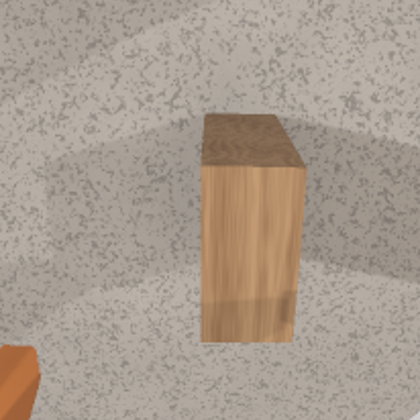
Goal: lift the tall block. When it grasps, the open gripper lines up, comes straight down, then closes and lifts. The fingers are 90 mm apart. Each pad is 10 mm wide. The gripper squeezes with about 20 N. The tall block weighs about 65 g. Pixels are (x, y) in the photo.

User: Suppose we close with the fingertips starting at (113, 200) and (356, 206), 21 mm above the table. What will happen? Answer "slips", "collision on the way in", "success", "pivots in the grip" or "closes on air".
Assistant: success
